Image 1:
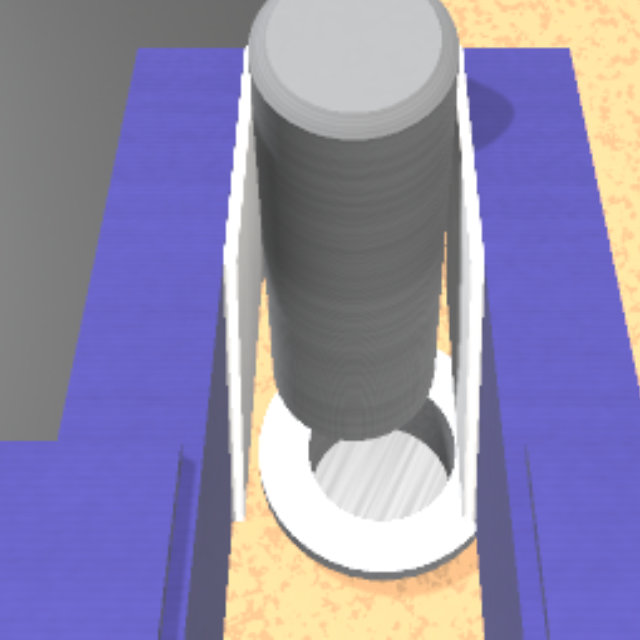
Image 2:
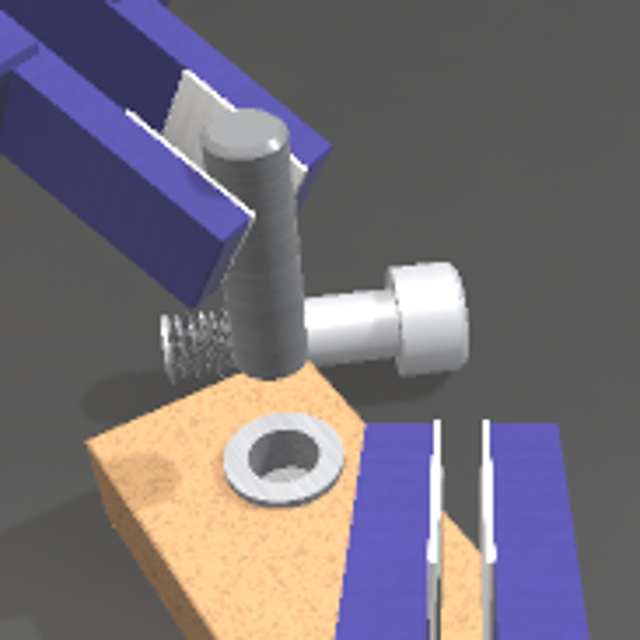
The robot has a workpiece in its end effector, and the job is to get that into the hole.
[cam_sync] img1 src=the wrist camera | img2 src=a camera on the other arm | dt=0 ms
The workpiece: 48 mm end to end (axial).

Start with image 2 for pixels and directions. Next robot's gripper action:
Move the workpiece 3 mm toward the viewer. Then push it straight in.
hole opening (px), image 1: [381, 449]
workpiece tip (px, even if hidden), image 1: [353, 369]
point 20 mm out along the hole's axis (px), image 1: [384, 355]
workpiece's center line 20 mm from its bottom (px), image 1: [353, 254]
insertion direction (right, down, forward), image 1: [0.00, 0.60, 0.80]
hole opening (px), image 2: [283, 455]
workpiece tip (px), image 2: [272, 359]
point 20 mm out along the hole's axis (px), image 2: [274, 379]
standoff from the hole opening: 22 mm
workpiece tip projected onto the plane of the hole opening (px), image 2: [282, 442]
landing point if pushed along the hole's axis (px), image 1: [353, 472]
